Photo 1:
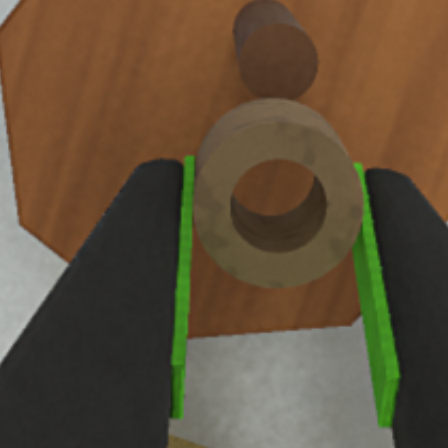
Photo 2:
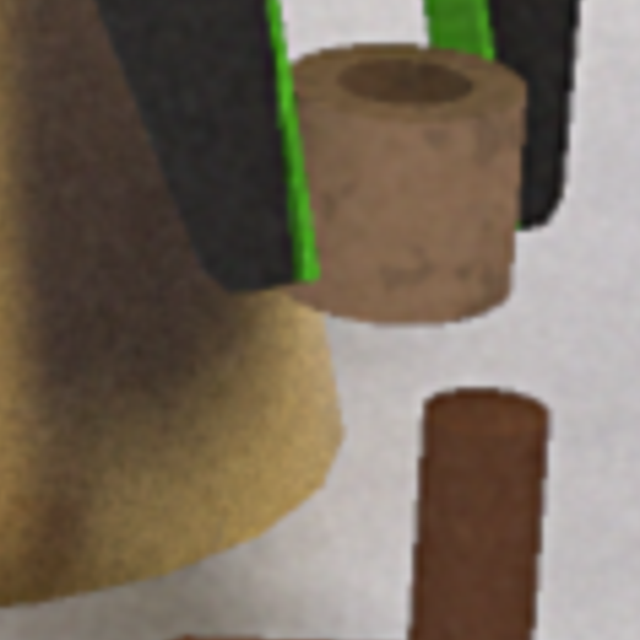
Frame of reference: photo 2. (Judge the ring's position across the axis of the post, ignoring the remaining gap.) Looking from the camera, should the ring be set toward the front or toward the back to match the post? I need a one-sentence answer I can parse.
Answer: It should be set toward the front.
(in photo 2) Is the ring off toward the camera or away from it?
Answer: away
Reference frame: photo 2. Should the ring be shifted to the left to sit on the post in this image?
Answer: No
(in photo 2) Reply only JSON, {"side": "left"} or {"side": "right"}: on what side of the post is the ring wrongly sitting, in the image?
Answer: {"side": "left"}
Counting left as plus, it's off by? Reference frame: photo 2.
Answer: 6.4 mm
